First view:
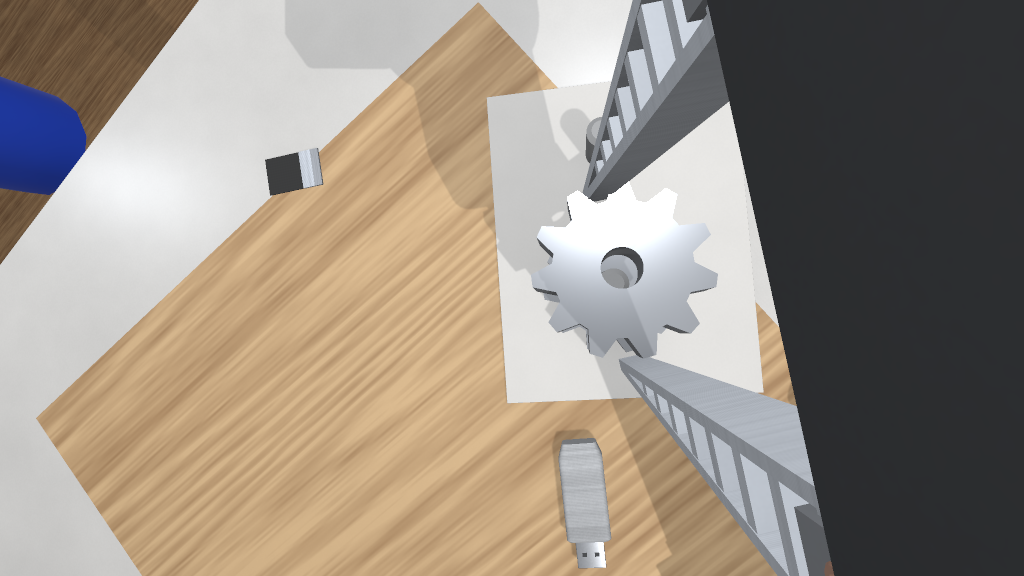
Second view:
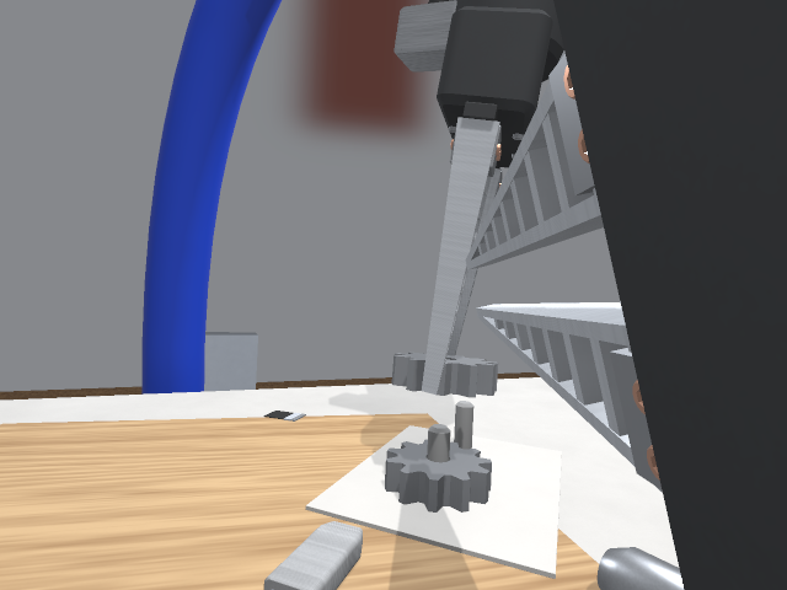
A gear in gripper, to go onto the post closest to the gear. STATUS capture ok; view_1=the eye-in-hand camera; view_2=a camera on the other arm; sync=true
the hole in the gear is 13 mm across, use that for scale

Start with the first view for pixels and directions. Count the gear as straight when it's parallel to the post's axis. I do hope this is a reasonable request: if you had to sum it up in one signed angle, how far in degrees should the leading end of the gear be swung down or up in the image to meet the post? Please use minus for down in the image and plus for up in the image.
+3.4°
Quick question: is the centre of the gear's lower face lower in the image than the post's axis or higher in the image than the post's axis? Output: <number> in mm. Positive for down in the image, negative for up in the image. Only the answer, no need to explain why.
-2.4
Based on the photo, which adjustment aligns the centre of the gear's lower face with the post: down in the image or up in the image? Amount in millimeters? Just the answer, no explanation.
2.4 mm down
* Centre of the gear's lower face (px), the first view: (618,273)
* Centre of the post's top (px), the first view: (613,283)
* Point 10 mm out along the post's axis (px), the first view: (615,282)
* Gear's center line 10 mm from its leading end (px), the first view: (620,269)
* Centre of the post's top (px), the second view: (439,426)
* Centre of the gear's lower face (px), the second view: (443,386)
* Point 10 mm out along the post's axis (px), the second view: (440,407)
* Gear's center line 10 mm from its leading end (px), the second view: (444,367)
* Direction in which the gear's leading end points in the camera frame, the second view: [-0.08, 1.00, -0.05]
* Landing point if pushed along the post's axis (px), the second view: (441,425)
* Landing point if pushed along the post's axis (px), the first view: (613,277)
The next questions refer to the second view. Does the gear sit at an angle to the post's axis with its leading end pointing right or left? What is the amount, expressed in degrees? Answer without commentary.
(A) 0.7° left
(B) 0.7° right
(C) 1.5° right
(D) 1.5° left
D
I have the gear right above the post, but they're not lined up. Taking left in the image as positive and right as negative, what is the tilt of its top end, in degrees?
-1.5°
